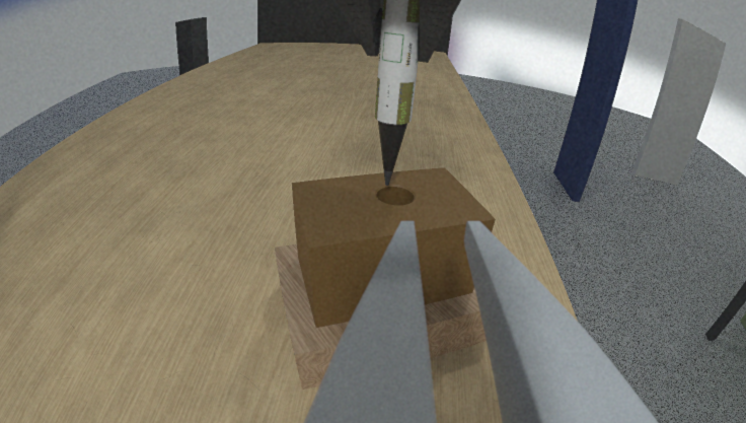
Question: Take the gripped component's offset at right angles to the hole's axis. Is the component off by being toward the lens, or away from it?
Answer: Away from the lens, 3.2 mm.

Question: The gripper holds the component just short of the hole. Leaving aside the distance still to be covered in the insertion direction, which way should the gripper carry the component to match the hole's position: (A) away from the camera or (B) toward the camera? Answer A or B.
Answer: B

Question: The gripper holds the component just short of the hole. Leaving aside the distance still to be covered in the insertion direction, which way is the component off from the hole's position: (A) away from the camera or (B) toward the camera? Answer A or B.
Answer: A

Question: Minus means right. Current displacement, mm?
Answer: 5.2 mm
